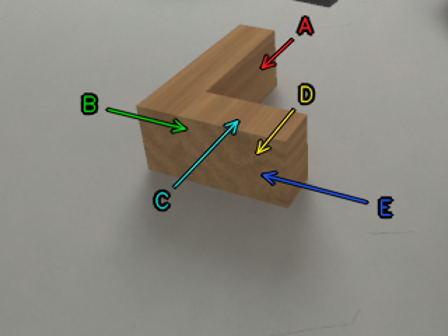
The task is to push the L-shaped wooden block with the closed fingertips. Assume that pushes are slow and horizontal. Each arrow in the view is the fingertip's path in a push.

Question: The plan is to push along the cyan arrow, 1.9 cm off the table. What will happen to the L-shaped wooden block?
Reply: It slides, and turns counterclockwise by about 10° (seen from above).
